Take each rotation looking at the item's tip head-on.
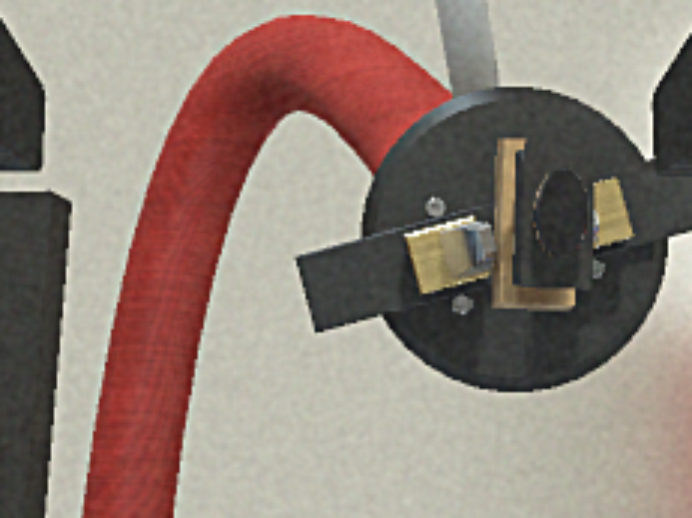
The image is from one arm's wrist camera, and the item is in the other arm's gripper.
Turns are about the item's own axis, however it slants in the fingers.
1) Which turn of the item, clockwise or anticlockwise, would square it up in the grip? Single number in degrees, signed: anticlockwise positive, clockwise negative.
17

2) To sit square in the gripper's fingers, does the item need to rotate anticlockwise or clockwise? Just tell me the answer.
anticlockwise
